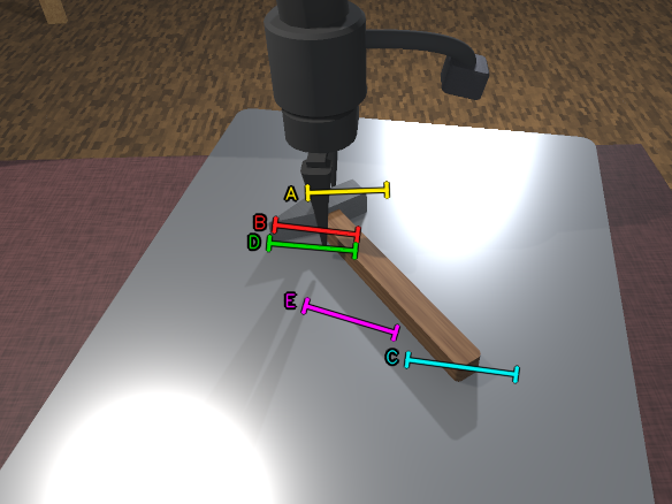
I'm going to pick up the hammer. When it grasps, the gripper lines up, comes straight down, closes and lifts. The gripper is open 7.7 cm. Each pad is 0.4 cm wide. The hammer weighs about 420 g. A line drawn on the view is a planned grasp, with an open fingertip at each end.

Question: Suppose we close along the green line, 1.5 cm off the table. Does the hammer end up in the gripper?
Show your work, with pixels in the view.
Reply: Open fingertips: (269, 243) and (355, 250)
Way in: a finger hits the hammer at (355, 249).
Answer: No
